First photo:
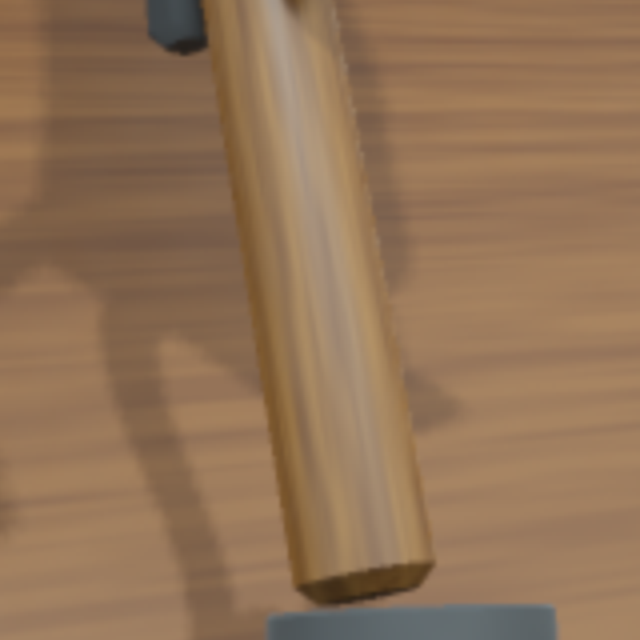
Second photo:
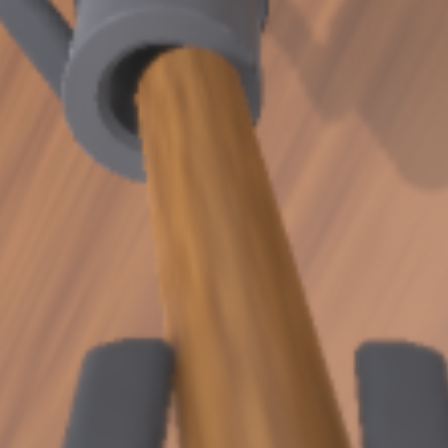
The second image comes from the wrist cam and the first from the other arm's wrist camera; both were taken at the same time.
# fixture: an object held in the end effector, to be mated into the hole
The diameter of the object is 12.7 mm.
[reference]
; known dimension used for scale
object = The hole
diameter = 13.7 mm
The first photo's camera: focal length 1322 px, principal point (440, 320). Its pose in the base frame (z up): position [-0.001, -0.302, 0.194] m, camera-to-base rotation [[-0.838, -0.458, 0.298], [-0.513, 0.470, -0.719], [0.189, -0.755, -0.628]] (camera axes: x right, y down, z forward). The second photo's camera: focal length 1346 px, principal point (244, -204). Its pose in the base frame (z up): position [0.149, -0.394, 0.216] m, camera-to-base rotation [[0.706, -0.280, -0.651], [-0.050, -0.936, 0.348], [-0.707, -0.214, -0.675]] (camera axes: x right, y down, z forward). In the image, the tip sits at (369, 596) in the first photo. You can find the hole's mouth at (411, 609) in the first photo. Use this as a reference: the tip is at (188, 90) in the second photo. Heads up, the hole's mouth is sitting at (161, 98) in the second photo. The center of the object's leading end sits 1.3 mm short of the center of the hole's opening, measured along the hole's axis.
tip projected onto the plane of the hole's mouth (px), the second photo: (188, 85)
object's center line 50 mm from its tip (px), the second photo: (239, 333)
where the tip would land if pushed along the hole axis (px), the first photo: (369, 611)
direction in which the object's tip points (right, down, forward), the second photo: [-0.13, -0.20, 0.97]
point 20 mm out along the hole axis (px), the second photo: (152, 191)
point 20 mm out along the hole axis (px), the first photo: (403, 381)
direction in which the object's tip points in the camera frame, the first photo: [0.18, 0.95, -0.26]

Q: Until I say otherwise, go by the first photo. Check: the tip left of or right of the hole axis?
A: left

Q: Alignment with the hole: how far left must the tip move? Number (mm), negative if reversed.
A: -3.6
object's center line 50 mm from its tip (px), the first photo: (280, 77)
